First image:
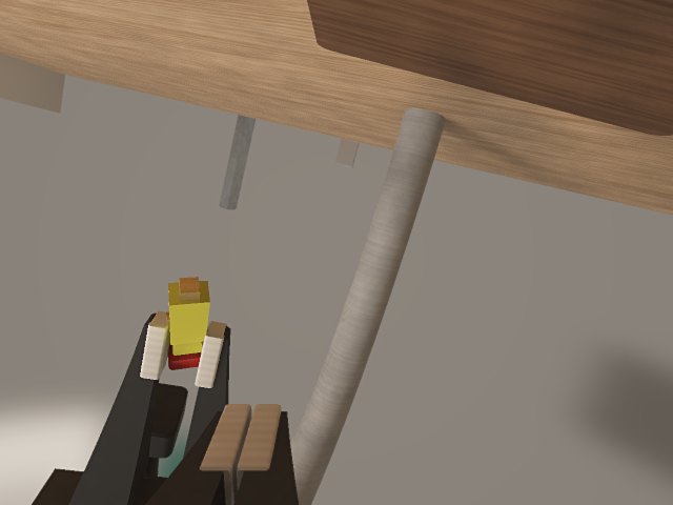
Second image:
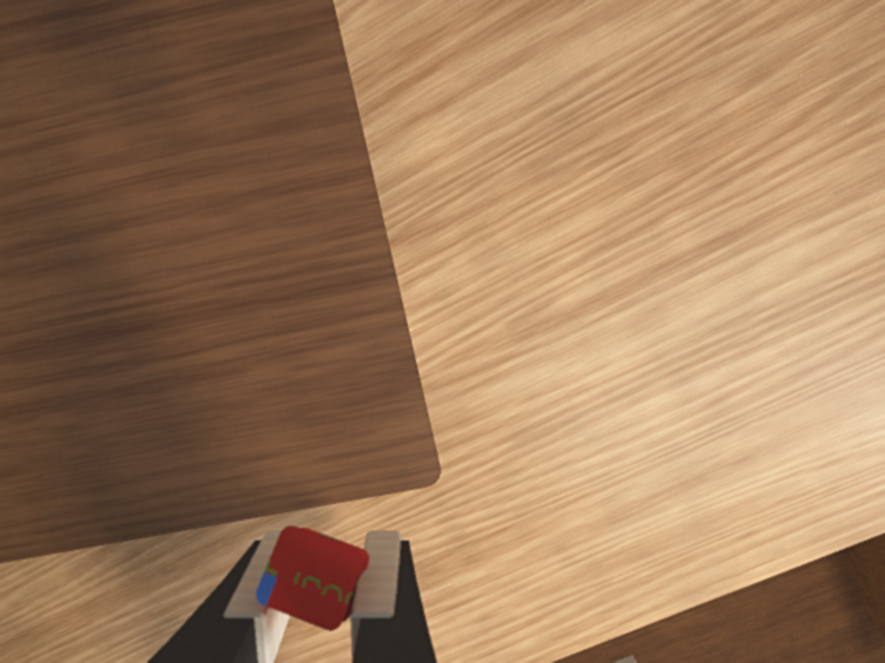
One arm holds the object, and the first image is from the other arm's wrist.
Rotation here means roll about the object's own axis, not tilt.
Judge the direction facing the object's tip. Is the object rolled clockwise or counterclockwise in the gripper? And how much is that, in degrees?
Counterclockwise, 19 degrees
